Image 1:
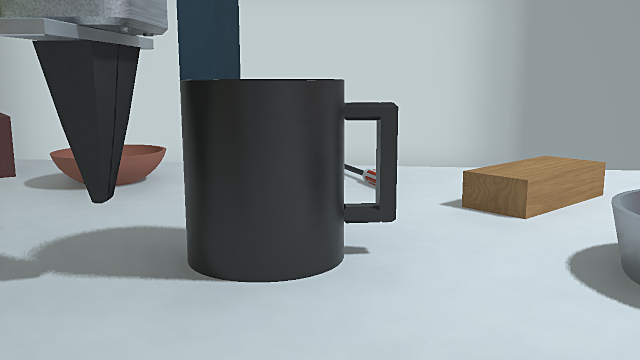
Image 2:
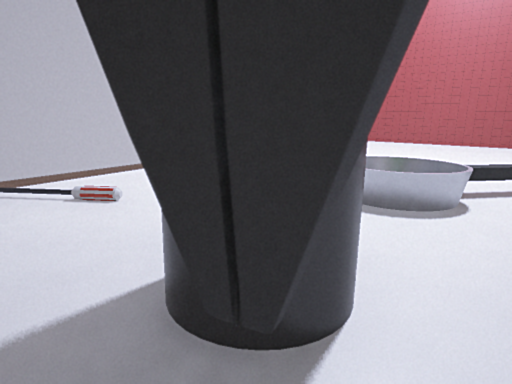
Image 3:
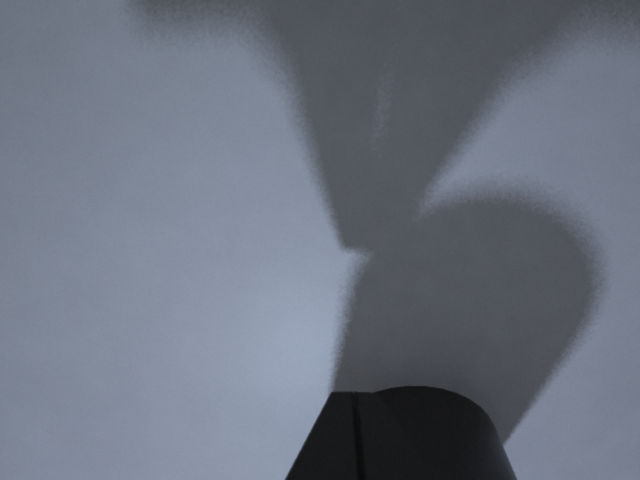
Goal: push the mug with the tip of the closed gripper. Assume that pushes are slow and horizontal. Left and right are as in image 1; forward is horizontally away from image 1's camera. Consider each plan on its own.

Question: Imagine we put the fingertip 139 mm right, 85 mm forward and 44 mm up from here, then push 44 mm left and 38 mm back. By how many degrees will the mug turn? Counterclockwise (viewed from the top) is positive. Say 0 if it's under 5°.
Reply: 0

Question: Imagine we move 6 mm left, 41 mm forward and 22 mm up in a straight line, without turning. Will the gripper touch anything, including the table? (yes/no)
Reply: no
